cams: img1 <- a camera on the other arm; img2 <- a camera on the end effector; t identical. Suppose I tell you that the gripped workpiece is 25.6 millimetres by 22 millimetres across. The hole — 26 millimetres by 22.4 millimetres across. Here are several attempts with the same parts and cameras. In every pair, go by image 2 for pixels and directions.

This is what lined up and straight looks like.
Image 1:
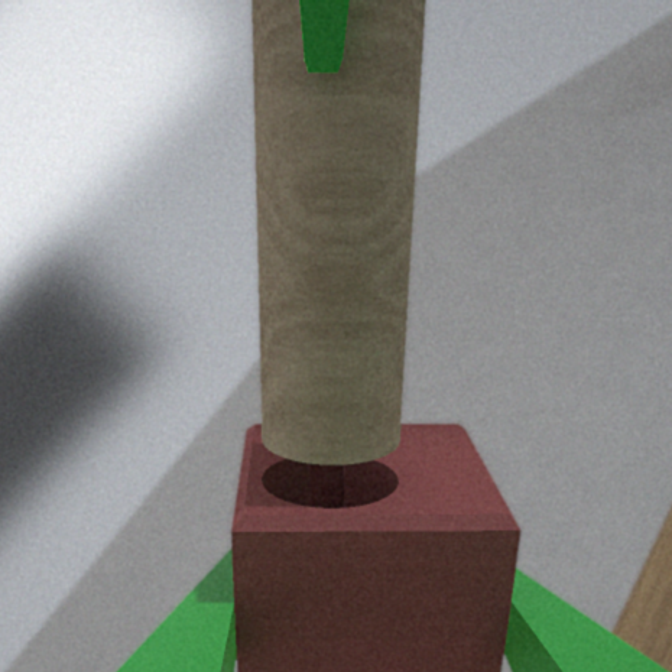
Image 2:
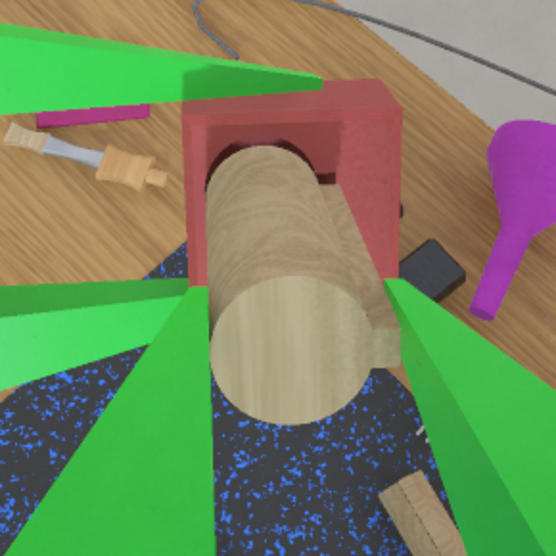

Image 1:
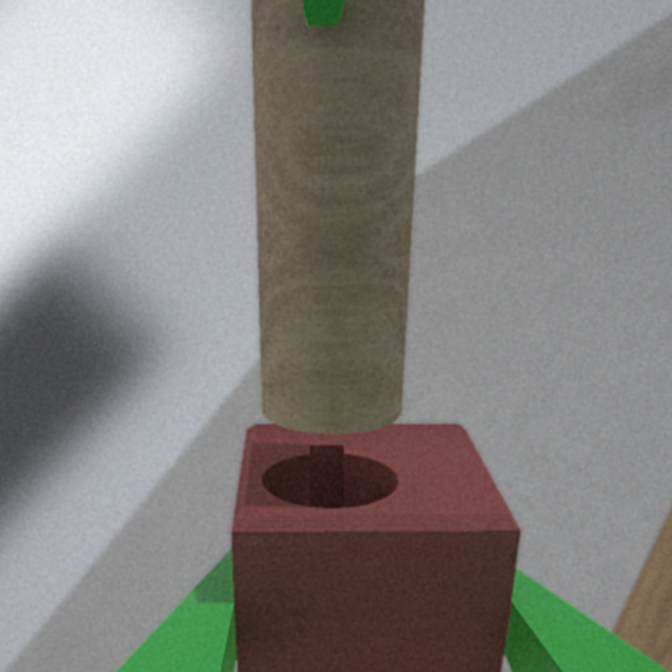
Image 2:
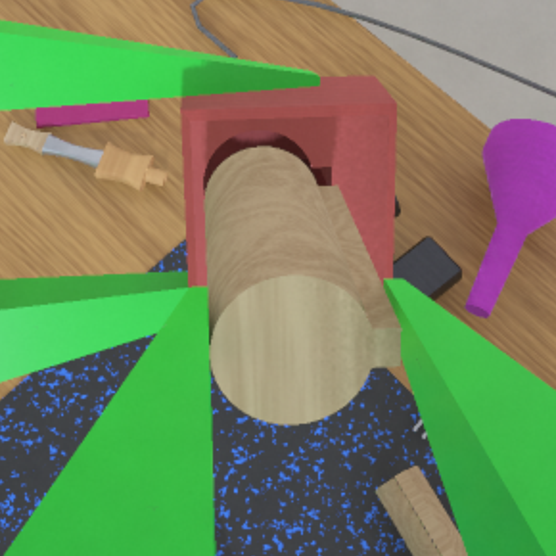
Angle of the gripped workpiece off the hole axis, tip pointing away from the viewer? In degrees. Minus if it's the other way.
0
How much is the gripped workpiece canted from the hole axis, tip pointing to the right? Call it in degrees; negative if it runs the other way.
0
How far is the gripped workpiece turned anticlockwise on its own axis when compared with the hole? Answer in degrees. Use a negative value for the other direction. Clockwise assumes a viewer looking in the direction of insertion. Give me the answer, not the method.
0
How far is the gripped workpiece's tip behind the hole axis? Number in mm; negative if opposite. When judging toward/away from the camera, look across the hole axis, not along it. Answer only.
0.0
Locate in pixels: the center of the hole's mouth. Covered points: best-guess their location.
[258, 184]
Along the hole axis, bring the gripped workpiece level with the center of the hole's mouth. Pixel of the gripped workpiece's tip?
[258, 184]
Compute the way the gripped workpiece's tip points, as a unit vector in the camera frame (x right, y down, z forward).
[-0.05, -0.33, 0.94]
